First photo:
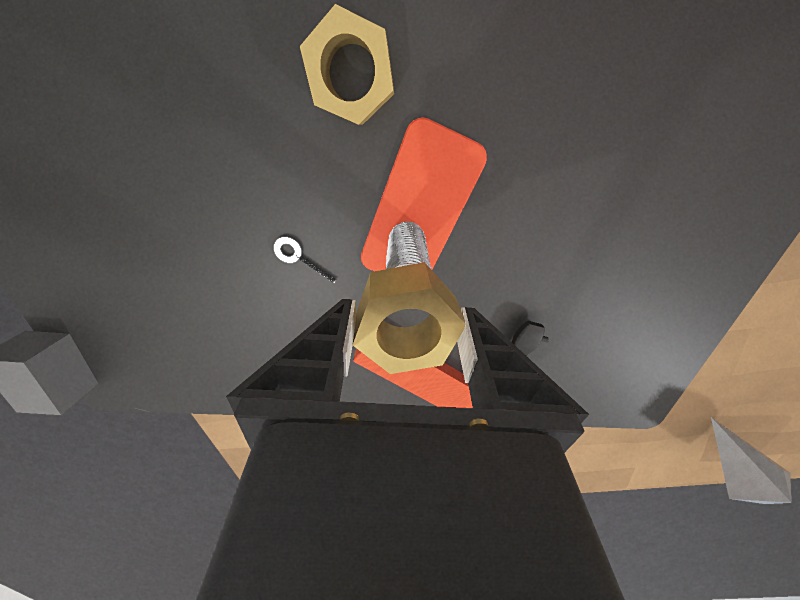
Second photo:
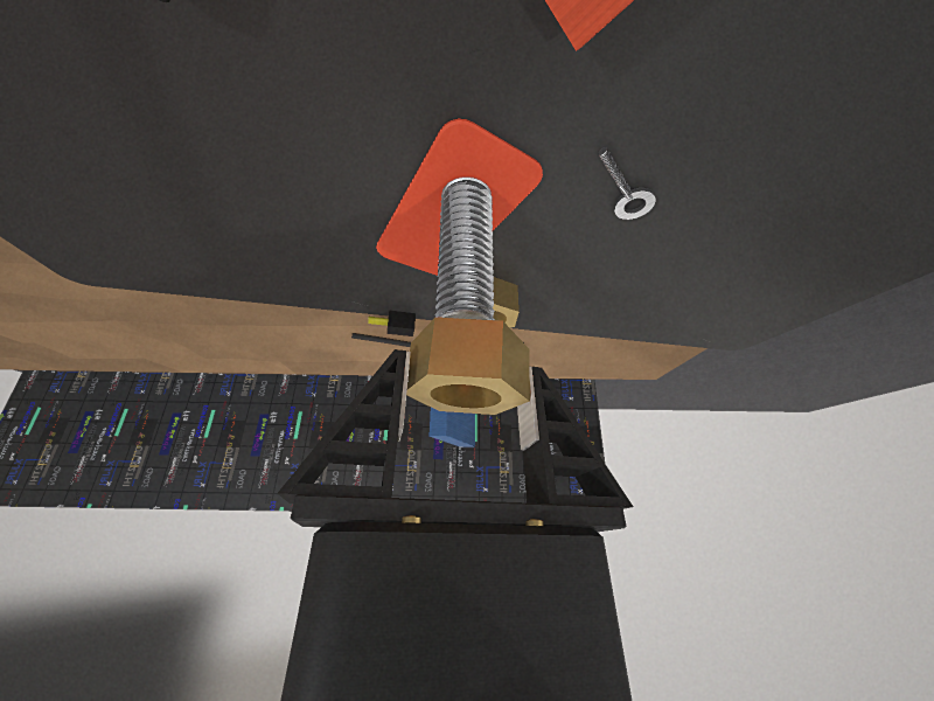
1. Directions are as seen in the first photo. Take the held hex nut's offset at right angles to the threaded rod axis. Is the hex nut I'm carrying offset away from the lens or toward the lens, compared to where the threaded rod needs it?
It's offset away from the lens.
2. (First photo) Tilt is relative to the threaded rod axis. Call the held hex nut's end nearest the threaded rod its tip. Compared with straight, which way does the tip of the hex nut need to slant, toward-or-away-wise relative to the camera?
Away from the camera
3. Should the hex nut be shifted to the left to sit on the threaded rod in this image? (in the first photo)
No
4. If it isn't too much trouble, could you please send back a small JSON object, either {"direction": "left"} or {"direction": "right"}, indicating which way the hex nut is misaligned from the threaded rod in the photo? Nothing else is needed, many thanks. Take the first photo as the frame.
{"direction": "left"}
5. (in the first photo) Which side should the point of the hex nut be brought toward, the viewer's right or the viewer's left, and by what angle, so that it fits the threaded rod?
The viewer's right, 4°
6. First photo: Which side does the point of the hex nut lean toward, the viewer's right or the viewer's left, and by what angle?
The viewer's left, 4°
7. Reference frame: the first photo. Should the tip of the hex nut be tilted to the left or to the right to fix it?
The tip should be tilted to the right.
